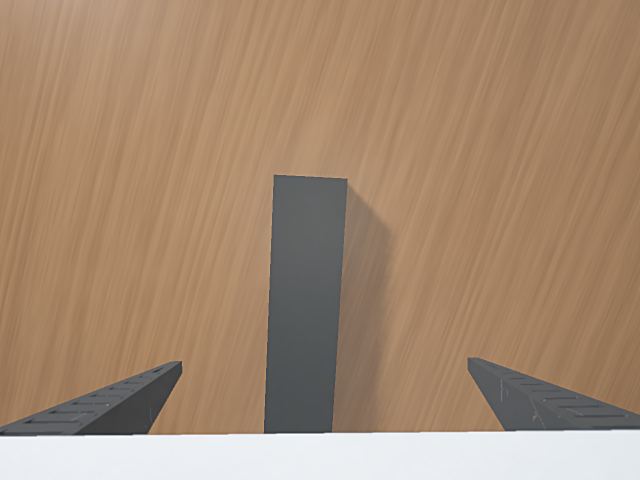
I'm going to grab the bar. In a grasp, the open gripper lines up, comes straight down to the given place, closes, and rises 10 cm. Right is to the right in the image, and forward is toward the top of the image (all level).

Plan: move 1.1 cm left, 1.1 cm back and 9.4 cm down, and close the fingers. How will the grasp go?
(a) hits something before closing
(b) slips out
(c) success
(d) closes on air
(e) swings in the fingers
c
